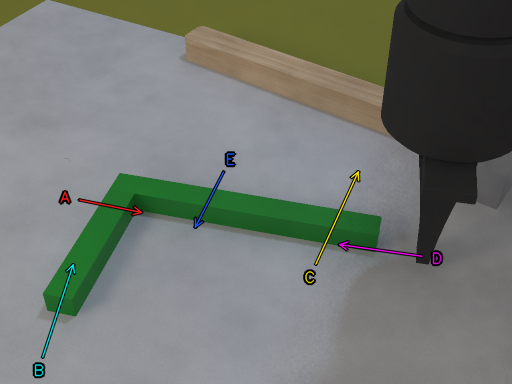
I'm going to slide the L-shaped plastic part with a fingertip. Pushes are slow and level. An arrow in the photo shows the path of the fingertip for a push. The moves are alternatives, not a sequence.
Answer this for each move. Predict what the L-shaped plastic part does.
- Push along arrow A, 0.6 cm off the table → It slides along with almost no turn.
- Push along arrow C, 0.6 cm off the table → It slides, and turns counterclockwise by about 30° (seen from above).
